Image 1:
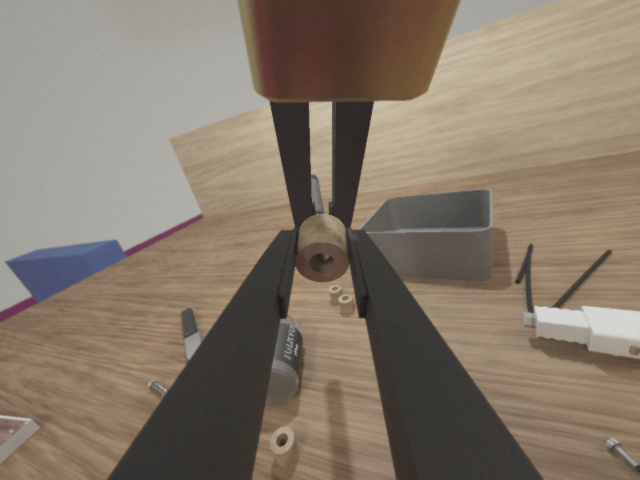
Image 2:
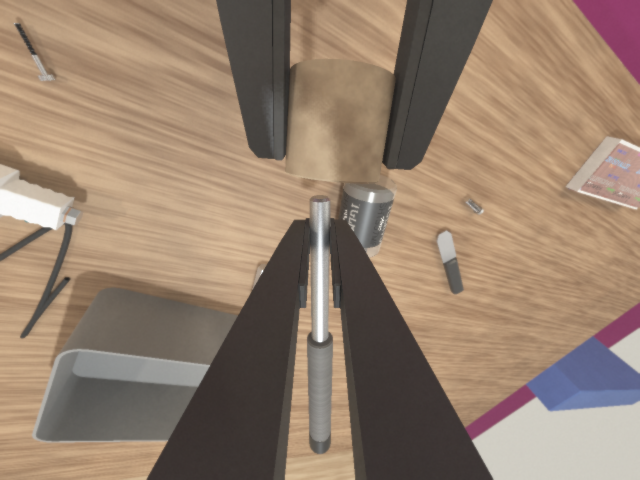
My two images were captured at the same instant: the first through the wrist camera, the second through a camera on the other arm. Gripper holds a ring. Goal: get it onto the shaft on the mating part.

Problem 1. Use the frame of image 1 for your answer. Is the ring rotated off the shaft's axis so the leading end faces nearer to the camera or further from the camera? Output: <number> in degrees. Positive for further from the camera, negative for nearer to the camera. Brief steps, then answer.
If it were straight, the ring would be seen about 32° from end-on
It's seen about 36° from end-on
Its back end leans 36 - 32 = 4° further from the camera, so its leading end points nearer to the camera
Final answer: -4
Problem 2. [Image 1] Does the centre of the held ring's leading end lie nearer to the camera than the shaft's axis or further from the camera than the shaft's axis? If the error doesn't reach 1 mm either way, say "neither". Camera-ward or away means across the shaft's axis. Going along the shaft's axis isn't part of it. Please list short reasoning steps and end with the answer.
Image 1: leading end at (322, 233), shaft at (325, 275)
Image 2: leading end at (331, 176), shaft at (320, 196)
Let g be the gap along the axis, d the offset away from image 1's camera, and s the offset to the right in image 1
s ≈ 1.4 mm
In image 1 it looks -15.7 mm out along the axis: 0.67 g + 0.75 d - 0.01 s = -15.7
In image 2 it looks 3.7 mm out along the axis: 0.97 g + 0.24 d - 0.03 s = 3.7
Solving: g = 11.6 mm, d = -31.3 mm
Final answer: Nearer
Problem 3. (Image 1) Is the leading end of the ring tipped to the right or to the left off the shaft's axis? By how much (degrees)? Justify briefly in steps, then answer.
Leading end at (322, 233)
10 mm back along its center line: (322, 250)
If it were straight, that would be at (325, 248)
The difference has a component of 3.0 px to the left
At about 2.91 px/mm, that's 3.0 / 2.91 = 1.0 mm
Its back end leans asin(1.0 / 10) = 6° that way, so its leading end points to the right
Final answer: Right, 6 degrees
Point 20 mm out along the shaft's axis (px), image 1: (329, 308)
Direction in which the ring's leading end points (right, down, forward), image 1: [0.02, -0.61, 0.79]
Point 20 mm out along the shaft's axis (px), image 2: (320, 128)
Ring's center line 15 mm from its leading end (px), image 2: (341, 87)
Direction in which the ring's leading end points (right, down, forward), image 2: [-0.09, 0.94, 0.33]
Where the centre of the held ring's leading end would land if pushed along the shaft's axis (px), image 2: (330, 233)
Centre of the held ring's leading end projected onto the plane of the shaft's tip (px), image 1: (320, 218)
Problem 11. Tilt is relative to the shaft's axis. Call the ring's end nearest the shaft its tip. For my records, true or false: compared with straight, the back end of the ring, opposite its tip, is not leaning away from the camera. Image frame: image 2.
False
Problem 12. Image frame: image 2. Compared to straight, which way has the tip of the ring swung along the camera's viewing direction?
Toward the camera
